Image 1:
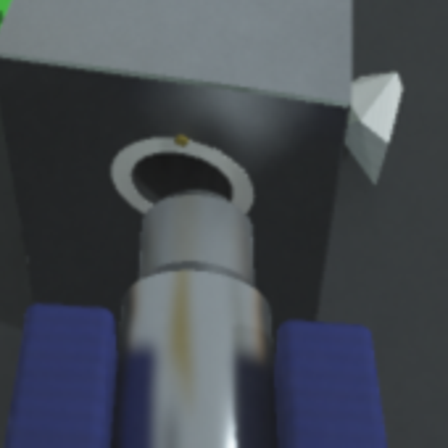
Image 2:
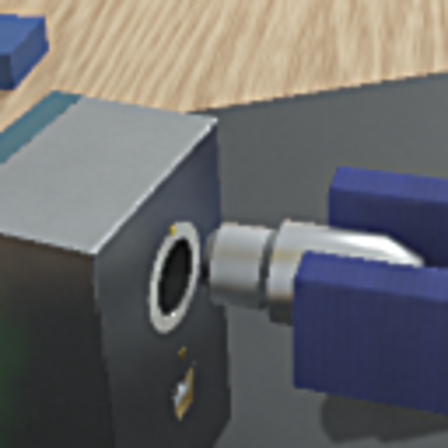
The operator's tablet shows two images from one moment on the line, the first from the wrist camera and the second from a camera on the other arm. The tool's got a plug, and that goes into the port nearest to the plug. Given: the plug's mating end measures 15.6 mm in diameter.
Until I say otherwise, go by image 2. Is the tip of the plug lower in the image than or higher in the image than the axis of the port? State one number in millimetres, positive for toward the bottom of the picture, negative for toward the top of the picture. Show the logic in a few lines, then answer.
Tip at (209,261), port at (175,276)
Gap along the axis ≈ 6.0 mm
Pushed straight in, it lands at (181,255)
Its miss has a component of 22.4 px toward the top of the picture
Scale that way ≈ 5.16 px/mm
Offset = 22.4 / 5.16 = 4.3 mm
Answer: -4.3

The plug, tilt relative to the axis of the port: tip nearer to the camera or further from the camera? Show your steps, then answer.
If it were straight, the plug would be seen about 69° from end-on
It's seen about 75° from end-on
Its rear end leans 75 - 69 = 6° further from the camera, so its tip points nearer to the camera
Answer: Nearer

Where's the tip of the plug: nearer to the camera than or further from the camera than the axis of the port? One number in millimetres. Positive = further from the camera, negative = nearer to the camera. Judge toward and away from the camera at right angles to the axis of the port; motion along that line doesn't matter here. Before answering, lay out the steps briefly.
Image 2: tip at (209,261), port at (175,276)
Image 1: tip at (196,212), port at (181,184)
Let g be the gap along the axis, d the offset away from image 2's camera, and s the offset downward in image 2
s ≈ -4.3 mm
In image 2 it looks 5.7 mm out along the axis: 0.92 g + 0.39 d = 5.7
In image 1 it looks 2.8 mm across the axis (right is positive): 0.84 d - 0.54 s = 2.8
Solving: g = 6.0 mm, d = 0.6 mm
Answer: 0.6
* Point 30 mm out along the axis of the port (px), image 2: (322,310)
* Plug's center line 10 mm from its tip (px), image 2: (259,268)
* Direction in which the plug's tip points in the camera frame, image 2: [-0.96, -0.11, 0.27]
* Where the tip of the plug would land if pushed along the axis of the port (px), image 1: (202,175)

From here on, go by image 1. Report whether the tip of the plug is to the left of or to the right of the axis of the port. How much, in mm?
2.9 mm right

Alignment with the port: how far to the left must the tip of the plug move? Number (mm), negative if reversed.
2.9
